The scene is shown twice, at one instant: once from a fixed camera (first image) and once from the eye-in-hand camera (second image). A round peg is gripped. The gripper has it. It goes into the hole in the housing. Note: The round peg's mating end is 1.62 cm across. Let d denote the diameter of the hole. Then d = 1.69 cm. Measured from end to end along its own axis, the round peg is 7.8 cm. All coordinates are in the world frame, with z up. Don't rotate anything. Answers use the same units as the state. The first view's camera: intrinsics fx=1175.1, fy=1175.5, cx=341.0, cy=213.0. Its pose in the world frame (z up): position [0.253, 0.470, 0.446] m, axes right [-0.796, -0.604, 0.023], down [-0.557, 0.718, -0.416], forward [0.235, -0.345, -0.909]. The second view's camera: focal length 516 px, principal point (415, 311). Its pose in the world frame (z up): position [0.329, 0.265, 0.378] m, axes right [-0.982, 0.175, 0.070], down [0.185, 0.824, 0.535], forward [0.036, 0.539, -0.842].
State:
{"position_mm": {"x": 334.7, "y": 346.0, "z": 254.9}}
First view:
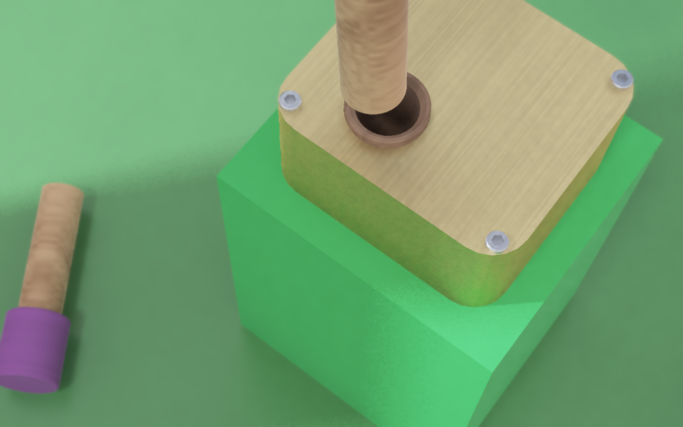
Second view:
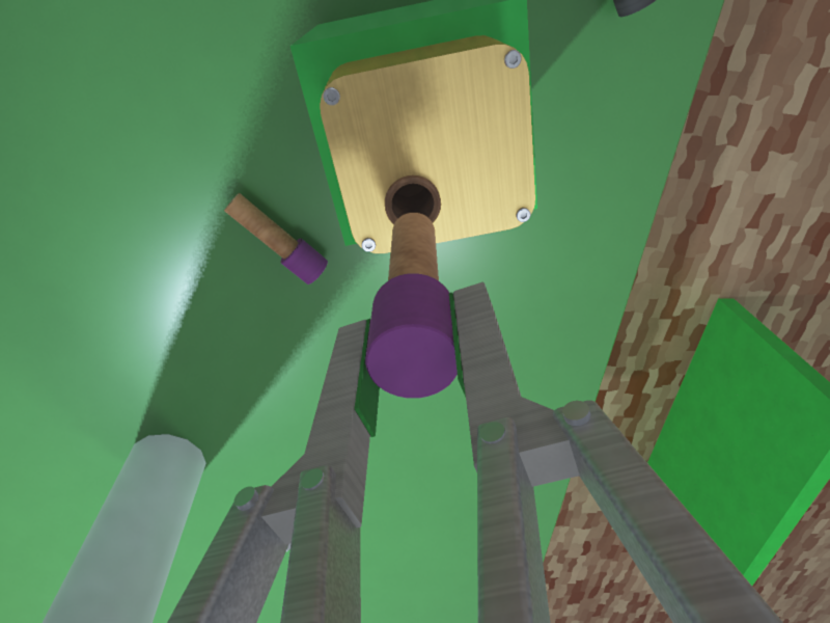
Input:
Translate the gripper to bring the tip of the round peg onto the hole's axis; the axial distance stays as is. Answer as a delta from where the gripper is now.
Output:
{"x": -1.7, "y": -5.1, "z": 0.0}
